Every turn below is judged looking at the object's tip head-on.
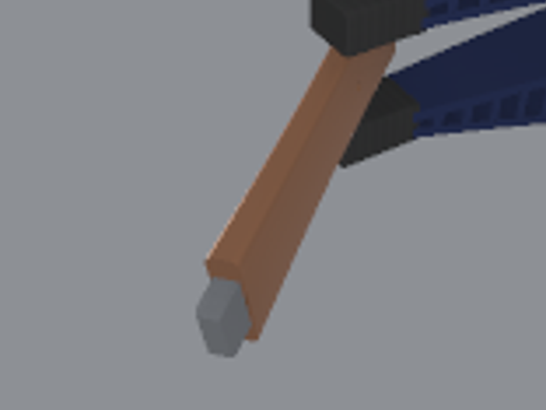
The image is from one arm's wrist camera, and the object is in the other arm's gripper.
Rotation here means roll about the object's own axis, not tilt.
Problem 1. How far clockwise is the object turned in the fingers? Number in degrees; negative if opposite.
-9
